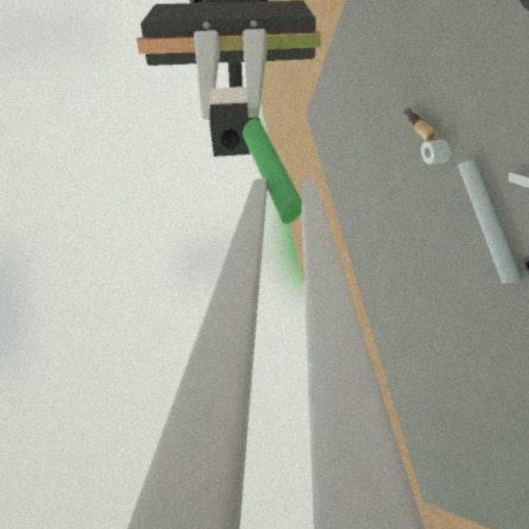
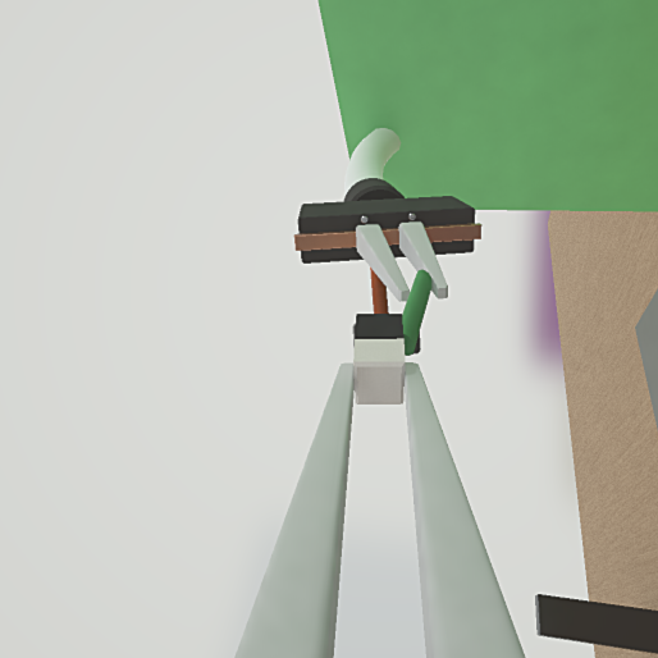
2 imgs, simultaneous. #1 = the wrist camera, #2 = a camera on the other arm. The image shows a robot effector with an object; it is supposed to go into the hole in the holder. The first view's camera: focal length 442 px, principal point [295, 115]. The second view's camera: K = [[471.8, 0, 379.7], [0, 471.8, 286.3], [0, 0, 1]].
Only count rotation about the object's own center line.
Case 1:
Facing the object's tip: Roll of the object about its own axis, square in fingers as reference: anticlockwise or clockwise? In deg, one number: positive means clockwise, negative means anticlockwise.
-21
